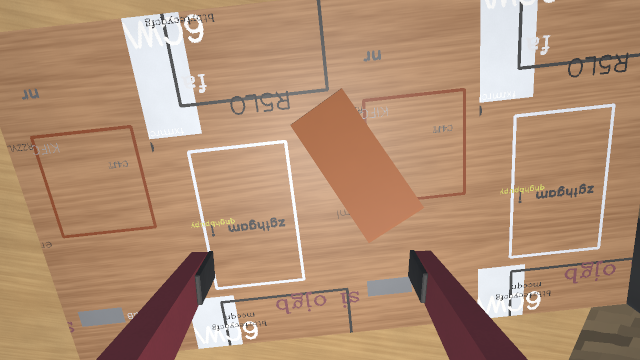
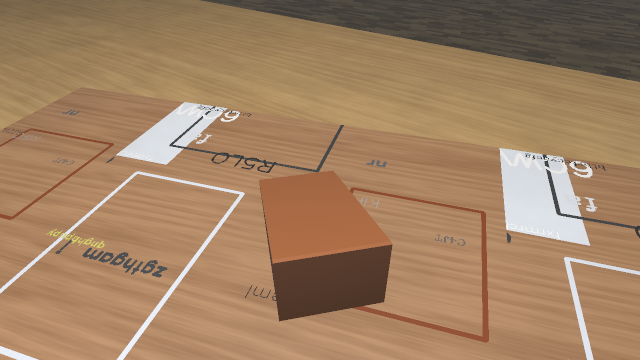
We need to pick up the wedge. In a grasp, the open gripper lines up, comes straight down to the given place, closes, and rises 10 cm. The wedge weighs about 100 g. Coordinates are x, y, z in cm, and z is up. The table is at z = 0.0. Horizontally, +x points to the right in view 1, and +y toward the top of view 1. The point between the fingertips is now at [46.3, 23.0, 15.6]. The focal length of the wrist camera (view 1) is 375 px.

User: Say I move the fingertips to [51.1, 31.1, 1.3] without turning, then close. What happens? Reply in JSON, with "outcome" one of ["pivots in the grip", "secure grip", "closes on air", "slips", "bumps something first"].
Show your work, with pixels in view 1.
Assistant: Open fingertips: [317, 72] and [431, 73]
Their height above the table: 1.3 cm
Way in: clear.
Between the pads: nothing. They close 3.1 cm to the side of it.
Answer: {"outcome": "closes on air"}

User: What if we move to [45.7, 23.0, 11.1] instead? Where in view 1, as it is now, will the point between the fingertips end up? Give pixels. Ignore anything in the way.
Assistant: [301, 224]

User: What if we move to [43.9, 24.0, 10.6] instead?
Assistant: [269, 203]
